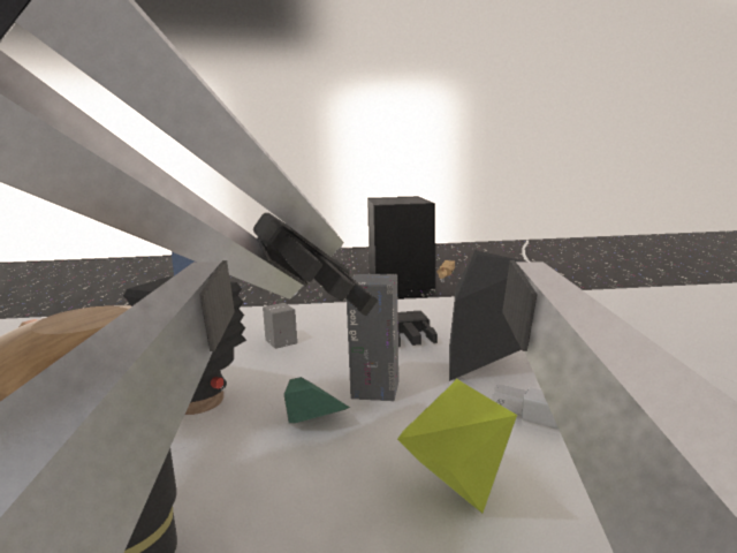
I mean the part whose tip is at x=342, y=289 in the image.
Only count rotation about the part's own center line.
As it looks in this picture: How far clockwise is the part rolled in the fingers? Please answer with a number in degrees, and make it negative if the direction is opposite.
-5
